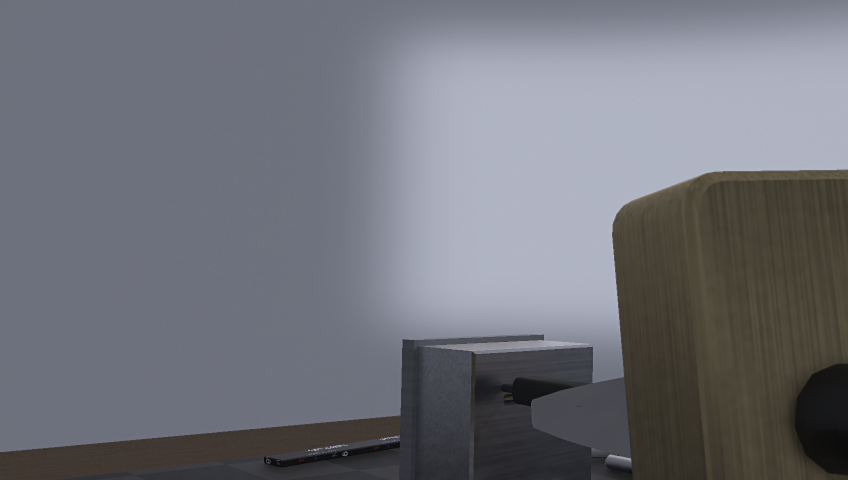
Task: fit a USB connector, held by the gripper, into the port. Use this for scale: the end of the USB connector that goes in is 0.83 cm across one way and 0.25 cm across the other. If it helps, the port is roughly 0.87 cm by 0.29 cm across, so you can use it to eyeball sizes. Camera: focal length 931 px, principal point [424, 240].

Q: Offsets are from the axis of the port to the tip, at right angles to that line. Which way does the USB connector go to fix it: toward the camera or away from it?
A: Away from the camera, 2.6 mm.
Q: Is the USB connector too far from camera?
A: No
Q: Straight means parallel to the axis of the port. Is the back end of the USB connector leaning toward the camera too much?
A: Yes
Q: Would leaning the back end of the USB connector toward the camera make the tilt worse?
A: Yes
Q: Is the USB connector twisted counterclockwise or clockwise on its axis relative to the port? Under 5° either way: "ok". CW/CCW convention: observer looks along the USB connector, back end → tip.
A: ok
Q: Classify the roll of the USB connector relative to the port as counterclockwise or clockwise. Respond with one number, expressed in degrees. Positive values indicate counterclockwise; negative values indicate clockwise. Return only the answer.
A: -0.2
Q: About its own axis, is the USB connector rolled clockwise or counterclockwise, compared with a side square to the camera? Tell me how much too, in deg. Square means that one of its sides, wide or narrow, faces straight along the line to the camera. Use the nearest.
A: counterclockwise, 9.0°
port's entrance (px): [512, 398]
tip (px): [510, 387]
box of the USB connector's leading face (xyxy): [500, 383, 520, 391]
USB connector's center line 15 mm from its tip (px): [544, 392]
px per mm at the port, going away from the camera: 2.0
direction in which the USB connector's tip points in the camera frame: [-0.60, 0.02, 0.80]
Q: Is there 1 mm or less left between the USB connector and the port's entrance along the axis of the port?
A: yes
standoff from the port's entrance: 0.8 mm
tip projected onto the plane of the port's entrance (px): [508, 387]
